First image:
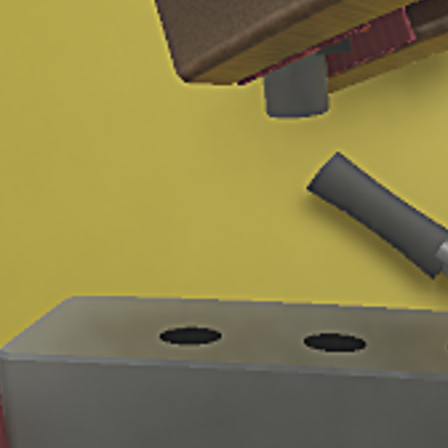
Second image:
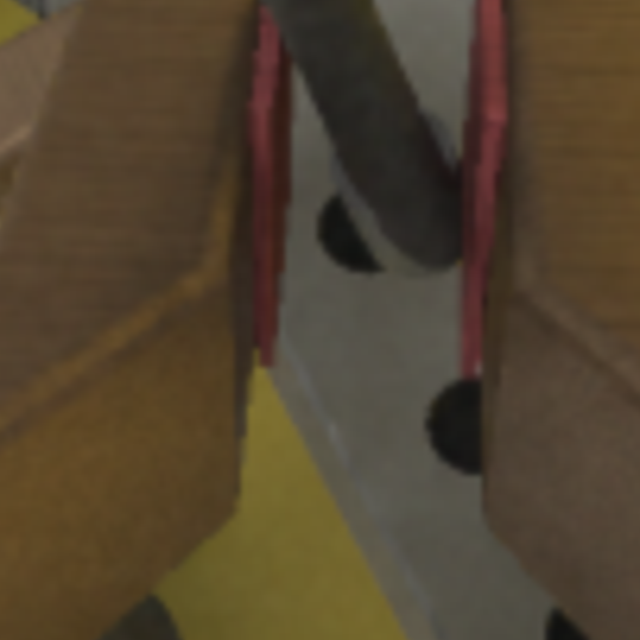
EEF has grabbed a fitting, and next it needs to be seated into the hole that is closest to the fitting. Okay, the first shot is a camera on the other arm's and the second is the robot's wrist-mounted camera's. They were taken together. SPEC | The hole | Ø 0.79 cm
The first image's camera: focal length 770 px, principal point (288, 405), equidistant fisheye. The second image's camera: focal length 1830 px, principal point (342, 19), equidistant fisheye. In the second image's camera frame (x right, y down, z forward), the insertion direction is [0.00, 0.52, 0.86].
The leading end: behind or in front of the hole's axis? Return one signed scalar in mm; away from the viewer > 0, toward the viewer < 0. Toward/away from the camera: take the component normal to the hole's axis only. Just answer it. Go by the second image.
+2.5

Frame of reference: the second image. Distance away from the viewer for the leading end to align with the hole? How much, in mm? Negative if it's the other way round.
-2.5

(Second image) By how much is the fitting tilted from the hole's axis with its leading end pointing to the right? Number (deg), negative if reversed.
+13.1

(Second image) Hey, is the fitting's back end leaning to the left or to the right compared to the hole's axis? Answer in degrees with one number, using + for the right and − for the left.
-13.1

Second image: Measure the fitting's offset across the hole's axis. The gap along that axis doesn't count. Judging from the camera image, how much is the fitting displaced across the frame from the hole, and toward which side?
5.9 mm toward the left

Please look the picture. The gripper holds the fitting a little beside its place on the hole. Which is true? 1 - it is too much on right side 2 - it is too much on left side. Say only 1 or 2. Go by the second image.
2
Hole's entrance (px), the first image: (335, 342)
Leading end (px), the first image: (297, 112)
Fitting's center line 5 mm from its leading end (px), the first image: (294, 70)
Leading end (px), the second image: (423, 226)
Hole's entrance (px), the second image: (479, 425)
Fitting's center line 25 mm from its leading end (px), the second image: (330, 25)
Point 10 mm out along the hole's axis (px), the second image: (489, 380)
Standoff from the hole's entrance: 28.6 mm
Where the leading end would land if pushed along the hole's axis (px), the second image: (407, 381)
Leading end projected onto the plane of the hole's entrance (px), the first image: (289, 347)

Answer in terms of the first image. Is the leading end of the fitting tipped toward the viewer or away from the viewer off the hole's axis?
Away

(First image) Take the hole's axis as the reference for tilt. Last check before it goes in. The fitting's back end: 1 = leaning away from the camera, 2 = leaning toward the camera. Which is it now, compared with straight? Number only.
2
